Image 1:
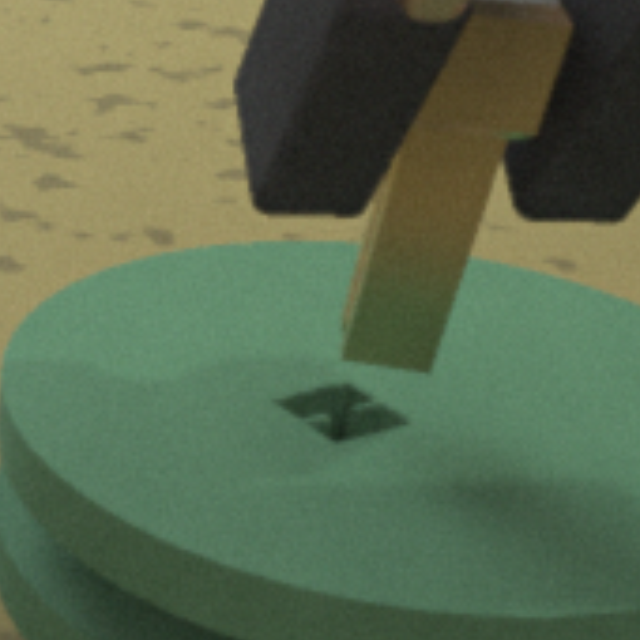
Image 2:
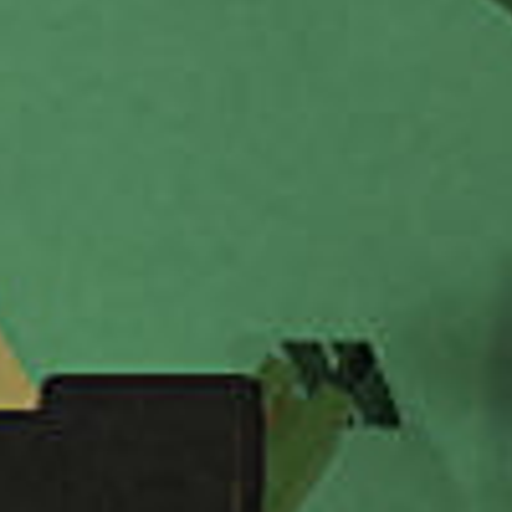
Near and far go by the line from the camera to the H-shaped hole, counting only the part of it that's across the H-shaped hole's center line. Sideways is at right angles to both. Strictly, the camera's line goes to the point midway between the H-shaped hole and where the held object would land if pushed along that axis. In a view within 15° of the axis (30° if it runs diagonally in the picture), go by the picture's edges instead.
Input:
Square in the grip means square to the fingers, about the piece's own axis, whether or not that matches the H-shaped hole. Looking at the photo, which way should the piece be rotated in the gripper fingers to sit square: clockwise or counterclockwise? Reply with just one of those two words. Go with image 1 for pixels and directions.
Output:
counterclockwise
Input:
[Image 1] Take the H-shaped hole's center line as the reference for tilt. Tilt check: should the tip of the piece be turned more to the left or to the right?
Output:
right
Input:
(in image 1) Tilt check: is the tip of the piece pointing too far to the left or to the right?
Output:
left
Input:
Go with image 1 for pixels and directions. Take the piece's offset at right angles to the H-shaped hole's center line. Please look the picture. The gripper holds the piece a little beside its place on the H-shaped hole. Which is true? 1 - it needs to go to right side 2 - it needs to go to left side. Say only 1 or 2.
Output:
2
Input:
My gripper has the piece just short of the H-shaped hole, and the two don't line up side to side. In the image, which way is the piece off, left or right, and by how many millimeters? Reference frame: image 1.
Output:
Right, 2.4 mm
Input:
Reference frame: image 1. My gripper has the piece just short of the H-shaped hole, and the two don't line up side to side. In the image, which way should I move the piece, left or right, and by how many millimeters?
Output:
Left, 2.4 mm
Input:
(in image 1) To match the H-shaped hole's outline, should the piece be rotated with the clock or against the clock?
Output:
against
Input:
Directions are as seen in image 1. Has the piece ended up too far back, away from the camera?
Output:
Yes
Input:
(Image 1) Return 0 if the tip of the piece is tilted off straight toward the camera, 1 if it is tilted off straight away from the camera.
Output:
1
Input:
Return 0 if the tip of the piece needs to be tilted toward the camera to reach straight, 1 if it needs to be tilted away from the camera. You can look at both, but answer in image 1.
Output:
0
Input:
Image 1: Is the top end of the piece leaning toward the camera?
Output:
Yes
